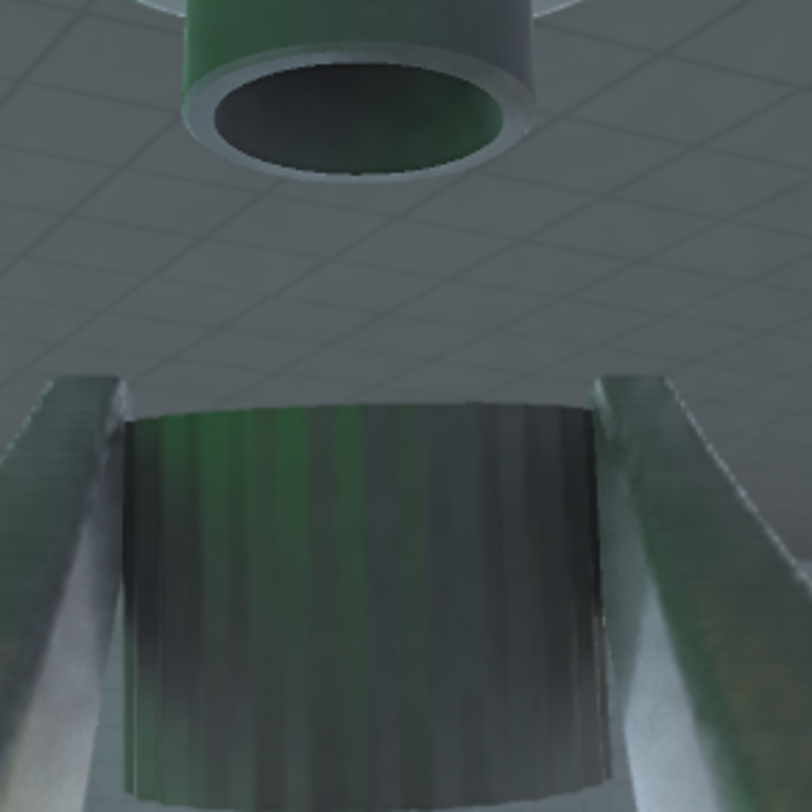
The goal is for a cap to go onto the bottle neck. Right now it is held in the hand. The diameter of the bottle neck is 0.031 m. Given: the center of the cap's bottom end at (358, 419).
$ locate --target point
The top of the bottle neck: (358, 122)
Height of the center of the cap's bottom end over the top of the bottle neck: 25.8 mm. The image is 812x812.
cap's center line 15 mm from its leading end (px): (363, 608)
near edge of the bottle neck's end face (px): (358, 51)
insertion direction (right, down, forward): [0.00, -0.91, 0.41]
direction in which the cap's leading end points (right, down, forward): [-0.03, -0.97, 0.24]
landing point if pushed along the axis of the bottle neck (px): (358, 129)
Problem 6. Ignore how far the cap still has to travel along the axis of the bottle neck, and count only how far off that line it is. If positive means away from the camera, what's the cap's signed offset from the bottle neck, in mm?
+1.5 mm
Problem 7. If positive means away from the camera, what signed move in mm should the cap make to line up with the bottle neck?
-1.5 mm
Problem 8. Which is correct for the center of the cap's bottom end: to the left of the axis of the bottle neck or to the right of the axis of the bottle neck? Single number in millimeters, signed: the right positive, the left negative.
-0.1
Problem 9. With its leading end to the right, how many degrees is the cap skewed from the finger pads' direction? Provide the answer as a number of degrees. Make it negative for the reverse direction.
-1.5
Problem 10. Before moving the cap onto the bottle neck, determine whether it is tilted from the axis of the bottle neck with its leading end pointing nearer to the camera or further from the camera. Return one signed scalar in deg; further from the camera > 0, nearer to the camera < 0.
-10.5
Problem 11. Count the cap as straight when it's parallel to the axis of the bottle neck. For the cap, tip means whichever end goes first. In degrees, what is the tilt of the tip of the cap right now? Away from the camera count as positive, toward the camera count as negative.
-10.5°
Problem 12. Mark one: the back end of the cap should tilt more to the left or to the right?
left
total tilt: 10.6 deg
